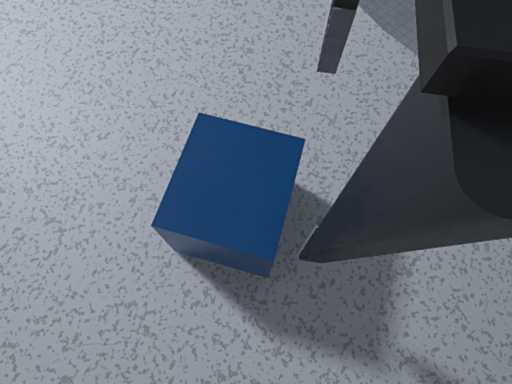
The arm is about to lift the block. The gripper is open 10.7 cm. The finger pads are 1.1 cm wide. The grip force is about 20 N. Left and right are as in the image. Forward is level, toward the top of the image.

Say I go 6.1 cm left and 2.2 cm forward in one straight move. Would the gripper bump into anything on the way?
Yes
